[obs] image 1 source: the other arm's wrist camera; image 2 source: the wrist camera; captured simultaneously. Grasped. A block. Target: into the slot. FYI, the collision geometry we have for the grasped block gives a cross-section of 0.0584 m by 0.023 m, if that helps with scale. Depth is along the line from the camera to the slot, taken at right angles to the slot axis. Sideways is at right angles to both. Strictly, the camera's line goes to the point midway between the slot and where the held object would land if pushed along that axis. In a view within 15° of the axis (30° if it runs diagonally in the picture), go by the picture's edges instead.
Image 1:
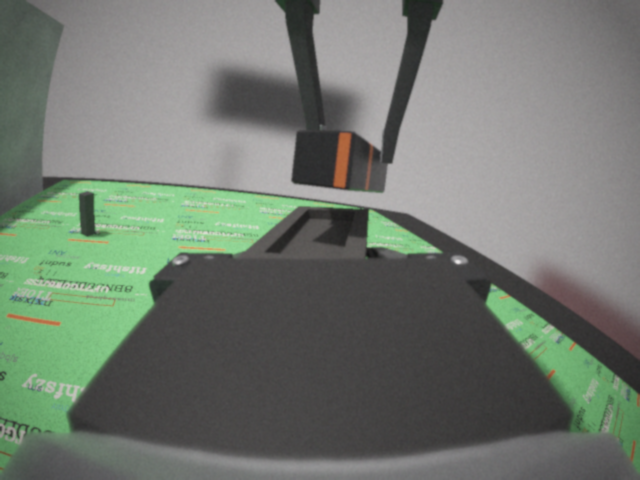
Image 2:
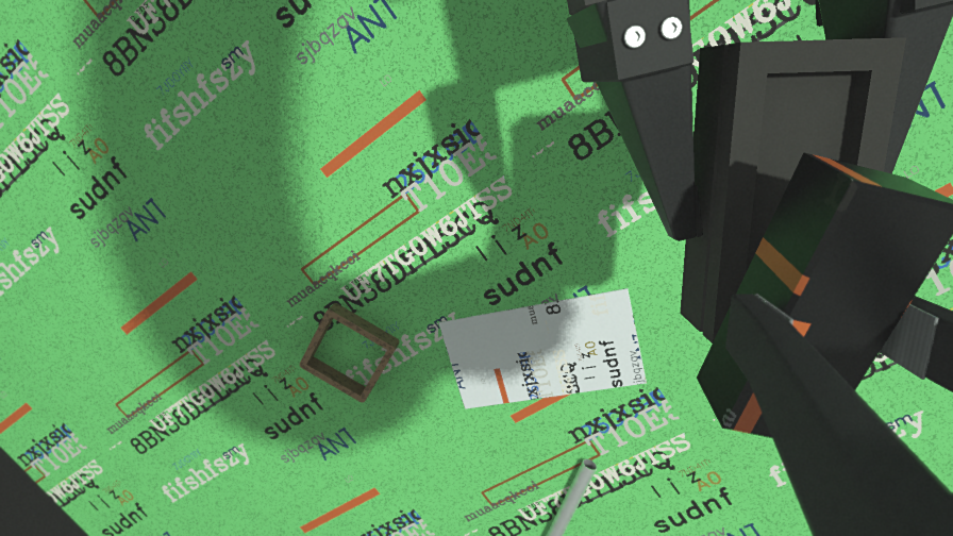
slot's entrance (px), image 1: [320, 227]
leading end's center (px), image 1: [346, 189]
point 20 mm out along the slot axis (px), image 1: [320, 178]
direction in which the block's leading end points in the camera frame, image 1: [-0.11, 0.97, 0.21]
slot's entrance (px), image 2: [802, 201]
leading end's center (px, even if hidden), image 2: [790, 283]
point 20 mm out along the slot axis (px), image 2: [857, 218]
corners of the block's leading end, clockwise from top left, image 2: [803, 156], [896, 179], [779, 389], [700, 372]
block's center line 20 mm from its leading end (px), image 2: [835, 329]
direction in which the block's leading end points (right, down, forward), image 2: [0.02, -0.43, 0.90]
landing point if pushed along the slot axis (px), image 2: [760, 267]
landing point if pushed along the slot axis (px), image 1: [345, 217]
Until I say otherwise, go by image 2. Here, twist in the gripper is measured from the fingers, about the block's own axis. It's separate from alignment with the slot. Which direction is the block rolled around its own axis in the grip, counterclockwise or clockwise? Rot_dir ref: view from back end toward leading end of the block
clockwise
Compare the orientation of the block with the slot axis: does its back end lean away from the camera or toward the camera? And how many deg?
toward, 0.9°
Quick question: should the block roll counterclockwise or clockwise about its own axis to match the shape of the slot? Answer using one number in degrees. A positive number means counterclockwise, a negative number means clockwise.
14.4
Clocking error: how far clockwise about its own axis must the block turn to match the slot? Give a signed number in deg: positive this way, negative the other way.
-14.4
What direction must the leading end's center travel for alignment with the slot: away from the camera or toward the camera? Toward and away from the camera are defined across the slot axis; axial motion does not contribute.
away
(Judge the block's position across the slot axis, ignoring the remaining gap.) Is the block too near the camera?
Yes
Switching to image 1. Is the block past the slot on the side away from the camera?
Yes
